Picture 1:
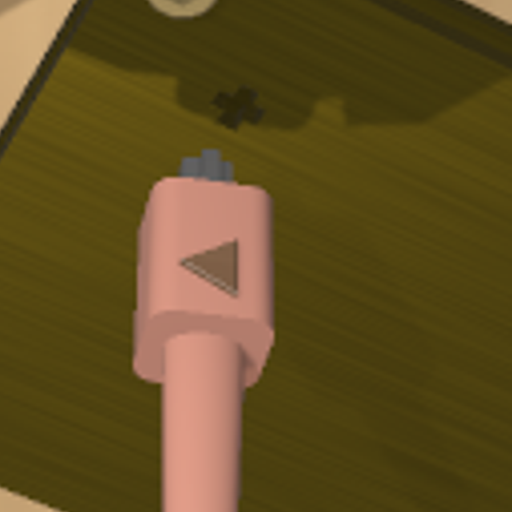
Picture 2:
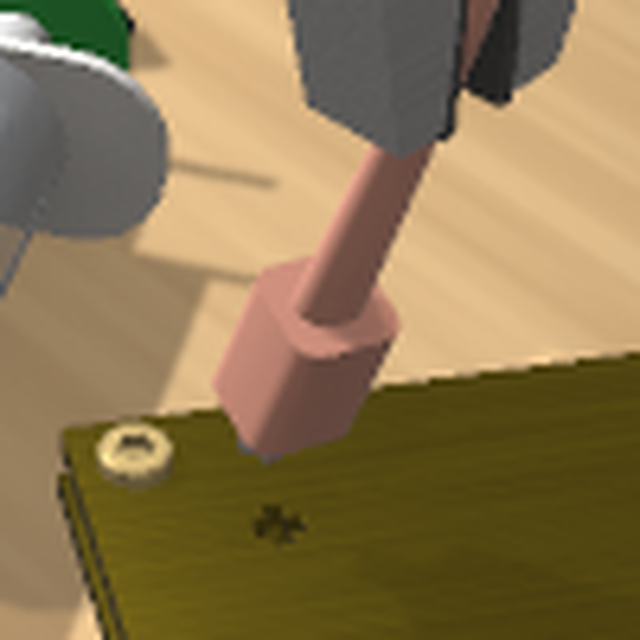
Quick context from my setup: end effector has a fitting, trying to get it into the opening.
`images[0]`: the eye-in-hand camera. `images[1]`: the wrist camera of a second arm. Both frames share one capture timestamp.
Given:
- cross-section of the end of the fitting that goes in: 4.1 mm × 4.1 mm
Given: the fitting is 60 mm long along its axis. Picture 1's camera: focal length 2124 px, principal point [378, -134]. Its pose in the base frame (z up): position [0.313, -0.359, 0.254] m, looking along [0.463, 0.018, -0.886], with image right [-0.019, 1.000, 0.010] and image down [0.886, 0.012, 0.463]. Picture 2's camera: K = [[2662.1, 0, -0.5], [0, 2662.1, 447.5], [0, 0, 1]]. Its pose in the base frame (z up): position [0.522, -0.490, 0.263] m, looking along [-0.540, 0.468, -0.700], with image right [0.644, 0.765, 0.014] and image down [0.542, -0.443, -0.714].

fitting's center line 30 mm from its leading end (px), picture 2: [374, 206]

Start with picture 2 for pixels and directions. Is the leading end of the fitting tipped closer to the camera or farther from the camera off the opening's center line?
farther

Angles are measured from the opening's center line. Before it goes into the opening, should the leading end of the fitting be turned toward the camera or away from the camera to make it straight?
toward

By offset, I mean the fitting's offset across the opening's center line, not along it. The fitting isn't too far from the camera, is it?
No, it isn't.

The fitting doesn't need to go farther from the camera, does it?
Yes, it does.
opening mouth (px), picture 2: [279, 525]
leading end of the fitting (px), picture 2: [261, 444]
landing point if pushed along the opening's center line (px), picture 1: [213, 96]
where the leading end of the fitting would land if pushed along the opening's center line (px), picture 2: [251, 528]

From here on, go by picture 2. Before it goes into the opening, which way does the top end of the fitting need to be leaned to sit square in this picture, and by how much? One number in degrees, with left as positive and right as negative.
12°

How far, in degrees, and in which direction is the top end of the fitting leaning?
12° to the right
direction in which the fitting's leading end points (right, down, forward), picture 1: [-0.05, -0.66, 0.75]
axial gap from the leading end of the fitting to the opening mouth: 1.0 cm
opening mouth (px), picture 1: [238, 108]
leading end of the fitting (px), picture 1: [206, 164]
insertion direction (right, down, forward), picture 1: [-0.01, -0.46, 0.89]

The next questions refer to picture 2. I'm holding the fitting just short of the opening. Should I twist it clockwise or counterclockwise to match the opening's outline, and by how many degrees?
Clockwise, 15 degrees.

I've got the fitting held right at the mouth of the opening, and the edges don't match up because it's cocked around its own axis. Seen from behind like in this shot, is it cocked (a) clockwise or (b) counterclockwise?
b
